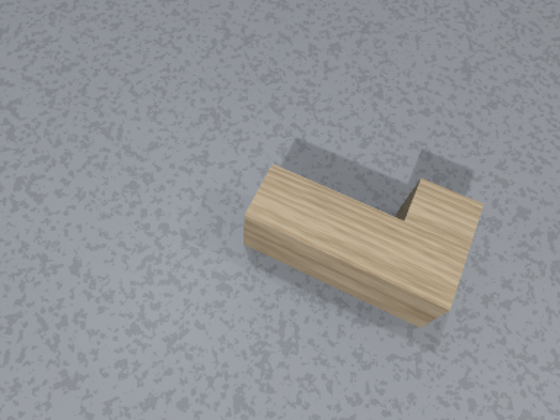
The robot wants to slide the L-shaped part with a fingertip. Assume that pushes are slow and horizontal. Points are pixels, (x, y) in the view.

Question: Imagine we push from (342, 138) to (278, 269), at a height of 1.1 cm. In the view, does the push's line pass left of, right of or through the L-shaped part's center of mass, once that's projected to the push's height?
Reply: Left of it

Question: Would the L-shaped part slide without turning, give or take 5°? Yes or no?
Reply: No
